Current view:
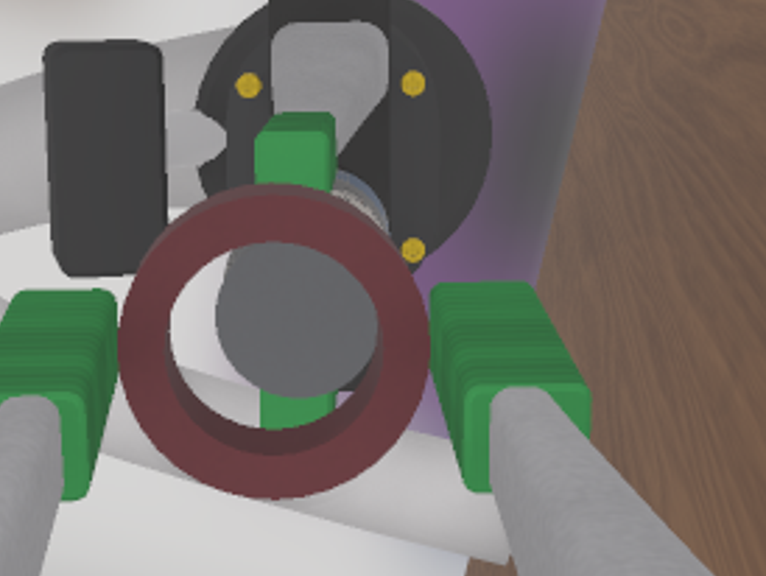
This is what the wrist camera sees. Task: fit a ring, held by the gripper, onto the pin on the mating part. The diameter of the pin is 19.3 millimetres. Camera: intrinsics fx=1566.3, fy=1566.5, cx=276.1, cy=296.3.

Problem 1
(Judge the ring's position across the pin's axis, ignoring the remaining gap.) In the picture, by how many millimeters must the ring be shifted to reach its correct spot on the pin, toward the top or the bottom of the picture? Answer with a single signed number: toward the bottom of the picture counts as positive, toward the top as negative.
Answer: +5.4 mm

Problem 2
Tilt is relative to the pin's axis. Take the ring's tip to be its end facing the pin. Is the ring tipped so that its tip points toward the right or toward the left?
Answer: Its tip points toward the left.

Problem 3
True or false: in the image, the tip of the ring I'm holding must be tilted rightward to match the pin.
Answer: True

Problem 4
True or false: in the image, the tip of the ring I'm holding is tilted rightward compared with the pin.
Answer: False

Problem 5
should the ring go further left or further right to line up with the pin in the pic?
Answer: further right

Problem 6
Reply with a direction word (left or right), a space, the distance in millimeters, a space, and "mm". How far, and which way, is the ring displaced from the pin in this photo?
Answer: left 0.7 mm

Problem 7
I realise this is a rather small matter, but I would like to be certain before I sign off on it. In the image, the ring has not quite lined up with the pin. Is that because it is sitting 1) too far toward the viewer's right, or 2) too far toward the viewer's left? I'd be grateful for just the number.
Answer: 2
